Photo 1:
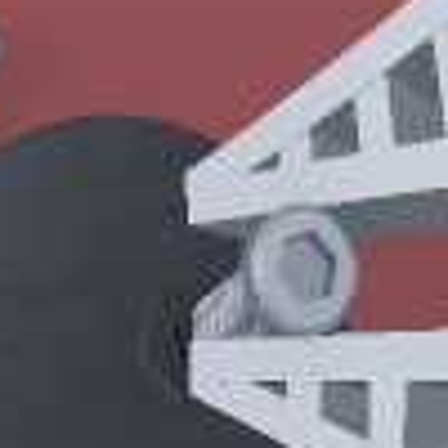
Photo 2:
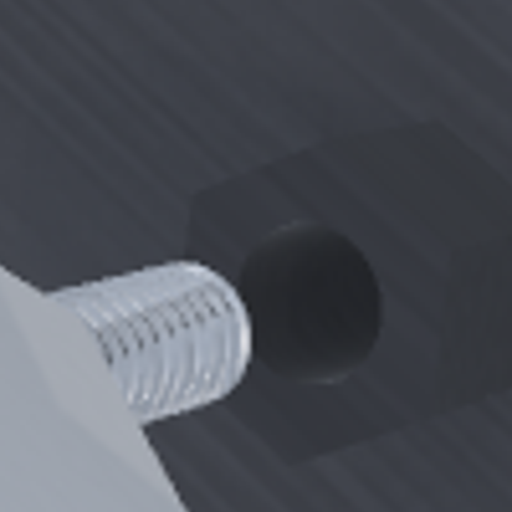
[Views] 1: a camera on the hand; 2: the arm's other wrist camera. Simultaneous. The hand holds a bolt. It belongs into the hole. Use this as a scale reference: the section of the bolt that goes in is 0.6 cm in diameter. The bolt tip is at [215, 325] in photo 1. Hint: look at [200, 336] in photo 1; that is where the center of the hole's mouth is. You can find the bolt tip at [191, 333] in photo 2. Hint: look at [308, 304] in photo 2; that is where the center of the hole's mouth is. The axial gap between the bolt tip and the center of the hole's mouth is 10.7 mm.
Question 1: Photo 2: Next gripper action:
It's lined up and straight, so guide it straight in.
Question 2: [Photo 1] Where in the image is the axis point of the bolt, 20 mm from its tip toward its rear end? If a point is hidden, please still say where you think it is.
[251, 304]
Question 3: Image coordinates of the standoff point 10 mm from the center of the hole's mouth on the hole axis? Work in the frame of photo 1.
[214, 328]
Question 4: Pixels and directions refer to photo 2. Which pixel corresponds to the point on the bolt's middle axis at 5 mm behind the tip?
[129, 350]
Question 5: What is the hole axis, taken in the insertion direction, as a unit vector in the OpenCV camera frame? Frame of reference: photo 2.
[0.55, -0.02, 0.83]
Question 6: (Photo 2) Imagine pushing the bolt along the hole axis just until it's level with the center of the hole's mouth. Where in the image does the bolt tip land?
[311, 301]
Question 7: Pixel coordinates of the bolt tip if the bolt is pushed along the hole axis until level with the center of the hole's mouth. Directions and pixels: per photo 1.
[200, 334]
